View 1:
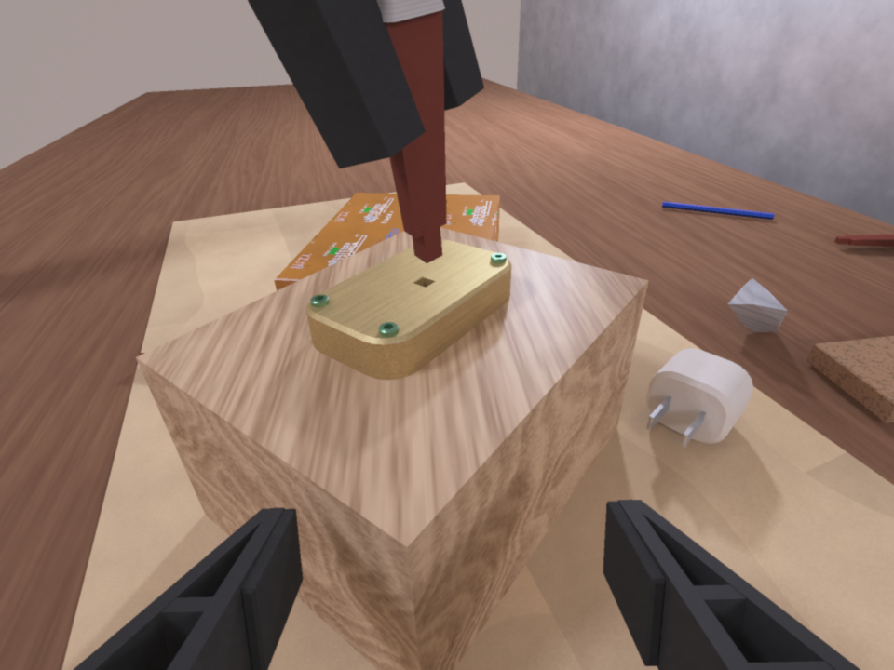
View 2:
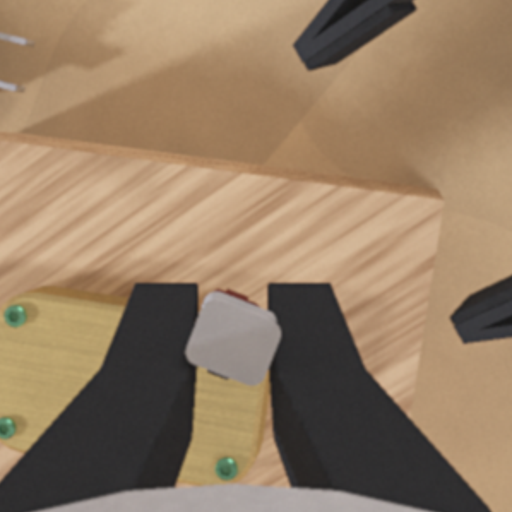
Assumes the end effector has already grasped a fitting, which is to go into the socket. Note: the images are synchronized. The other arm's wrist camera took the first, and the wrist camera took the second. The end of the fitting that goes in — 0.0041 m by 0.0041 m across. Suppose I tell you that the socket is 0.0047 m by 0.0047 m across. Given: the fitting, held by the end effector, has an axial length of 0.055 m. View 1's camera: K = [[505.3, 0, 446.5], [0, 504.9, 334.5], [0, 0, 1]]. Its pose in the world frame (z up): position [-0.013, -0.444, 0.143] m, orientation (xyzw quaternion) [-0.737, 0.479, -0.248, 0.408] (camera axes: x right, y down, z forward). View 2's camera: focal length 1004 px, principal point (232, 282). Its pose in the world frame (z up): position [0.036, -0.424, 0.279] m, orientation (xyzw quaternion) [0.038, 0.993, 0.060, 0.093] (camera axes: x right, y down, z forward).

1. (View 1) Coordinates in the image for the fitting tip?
(428, 255)

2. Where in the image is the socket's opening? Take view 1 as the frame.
(424, 281)

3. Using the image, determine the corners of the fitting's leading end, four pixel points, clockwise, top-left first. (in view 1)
(414, 255), (430, 247), (442, 255), (426, 264)

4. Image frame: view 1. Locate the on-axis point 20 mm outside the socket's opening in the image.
(420, 214)

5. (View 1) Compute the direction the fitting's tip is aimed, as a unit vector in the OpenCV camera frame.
[0.06, 0.72, 0.69]

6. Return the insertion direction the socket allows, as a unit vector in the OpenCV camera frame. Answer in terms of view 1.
[0.03, 0.84, 0.54]

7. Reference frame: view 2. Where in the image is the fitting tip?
(233, 302)

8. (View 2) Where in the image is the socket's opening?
(118, 378)

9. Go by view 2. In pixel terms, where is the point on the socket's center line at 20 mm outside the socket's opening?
(88, 400)

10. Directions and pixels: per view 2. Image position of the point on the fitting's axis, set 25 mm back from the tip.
(233, 317)

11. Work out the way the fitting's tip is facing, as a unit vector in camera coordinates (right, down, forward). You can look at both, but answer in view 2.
[0.00, -0.07, 1.00]

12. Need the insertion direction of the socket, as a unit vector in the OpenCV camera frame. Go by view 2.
[0.18, -0.13, 0.98]

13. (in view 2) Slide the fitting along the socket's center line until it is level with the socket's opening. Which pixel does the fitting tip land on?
(254, 285)

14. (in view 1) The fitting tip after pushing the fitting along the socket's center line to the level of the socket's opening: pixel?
(433, 352)

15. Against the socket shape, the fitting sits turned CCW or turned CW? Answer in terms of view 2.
CW

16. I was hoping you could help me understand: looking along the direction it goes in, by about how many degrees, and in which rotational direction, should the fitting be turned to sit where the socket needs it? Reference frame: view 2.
14° counterclockwise

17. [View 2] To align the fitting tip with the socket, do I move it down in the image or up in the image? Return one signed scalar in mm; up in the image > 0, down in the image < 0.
-20.5

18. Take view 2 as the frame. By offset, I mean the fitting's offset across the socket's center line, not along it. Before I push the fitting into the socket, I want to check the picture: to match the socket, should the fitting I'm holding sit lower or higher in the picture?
lower

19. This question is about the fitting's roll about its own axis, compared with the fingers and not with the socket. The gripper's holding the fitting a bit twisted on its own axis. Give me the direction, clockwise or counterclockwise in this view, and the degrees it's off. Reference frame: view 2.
Clockwise, 21°

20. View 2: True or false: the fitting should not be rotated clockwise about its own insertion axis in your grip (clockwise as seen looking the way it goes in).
True

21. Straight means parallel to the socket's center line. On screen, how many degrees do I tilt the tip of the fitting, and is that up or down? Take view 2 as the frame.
3°, up

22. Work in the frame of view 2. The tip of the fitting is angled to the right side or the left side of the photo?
It is angled to the left side.
